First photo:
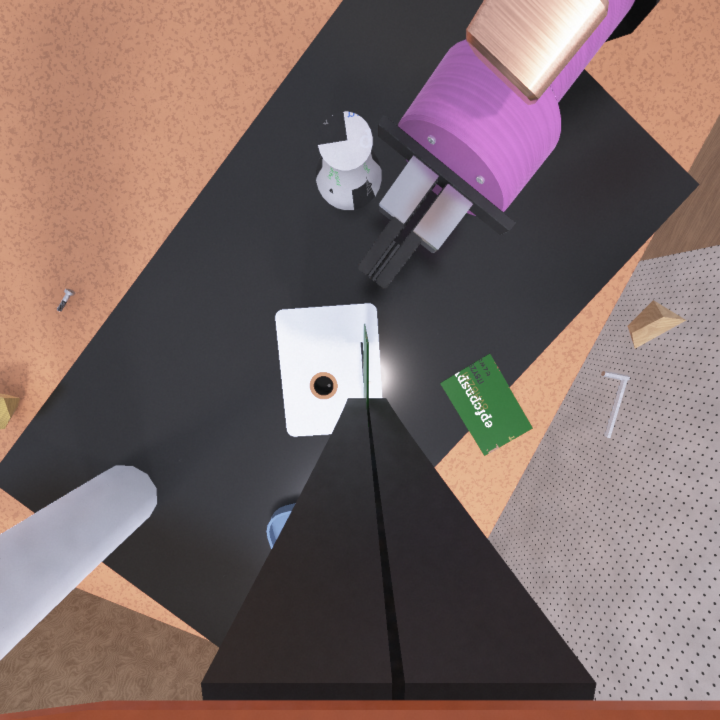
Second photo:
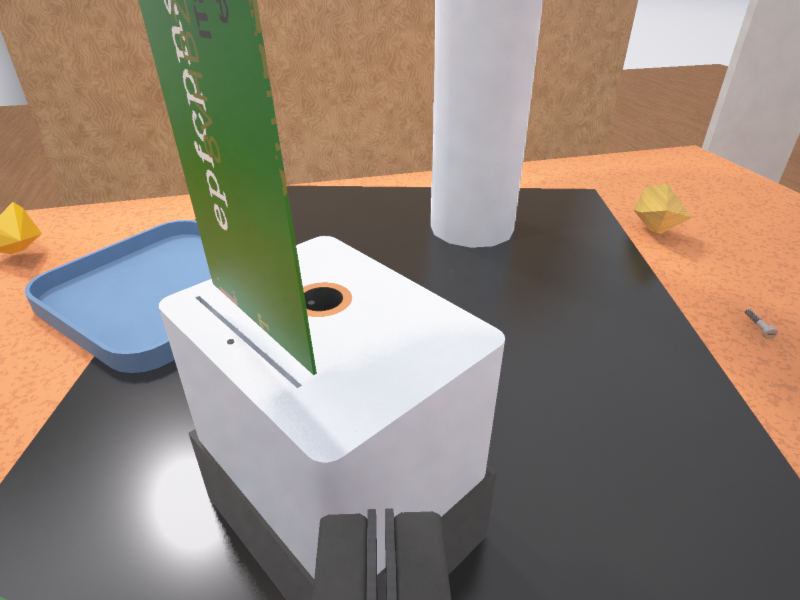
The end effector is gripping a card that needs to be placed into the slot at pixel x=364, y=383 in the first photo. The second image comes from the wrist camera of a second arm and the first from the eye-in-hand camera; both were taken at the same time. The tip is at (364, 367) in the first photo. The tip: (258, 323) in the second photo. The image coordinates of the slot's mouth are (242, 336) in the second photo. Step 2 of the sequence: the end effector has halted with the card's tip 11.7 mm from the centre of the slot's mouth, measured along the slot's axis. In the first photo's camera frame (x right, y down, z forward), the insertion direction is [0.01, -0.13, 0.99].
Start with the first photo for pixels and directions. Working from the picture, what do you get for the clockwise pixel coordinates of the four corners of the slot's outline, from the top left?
(360, 343), (362, 343), (368, 421), (365, 421)
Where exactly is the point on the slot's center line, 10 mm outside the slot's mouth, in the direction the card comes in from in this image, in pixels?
(364, 386)
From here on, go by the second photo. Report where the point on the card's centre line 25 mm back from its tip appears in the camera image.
(238, 232)
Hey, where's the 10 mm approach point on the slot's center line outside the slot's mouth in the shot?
(236, 307)
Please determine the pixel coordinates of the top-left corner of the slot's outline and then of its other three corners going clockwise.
(196, 298), (200, 296), (300, 383), (295, 386)
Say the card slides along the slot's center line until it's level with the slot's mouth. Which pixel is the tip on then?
(264, 359)
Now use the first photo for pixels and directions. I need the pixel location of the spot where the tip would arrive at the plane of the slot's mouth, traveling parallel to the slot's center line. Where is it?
(364, 364)
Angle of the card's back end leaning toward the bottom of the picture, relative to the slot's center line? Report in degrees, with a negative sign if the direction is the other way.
4
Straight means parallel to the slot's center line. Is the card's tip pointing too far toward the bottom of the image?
No
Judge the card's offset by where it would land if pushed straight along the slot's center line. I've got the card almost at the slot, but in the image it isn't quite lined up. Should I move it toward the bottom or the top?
bottom
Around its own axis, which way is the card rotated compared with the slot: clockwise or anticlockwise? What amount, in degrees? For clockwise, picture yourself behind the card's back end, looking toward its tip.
4° clockwise
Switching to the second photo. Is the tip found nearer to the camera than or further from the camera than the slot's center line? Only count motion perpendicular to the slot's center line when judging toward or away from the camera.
nearer
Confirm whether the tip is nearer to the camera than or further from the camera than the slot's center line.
nearer
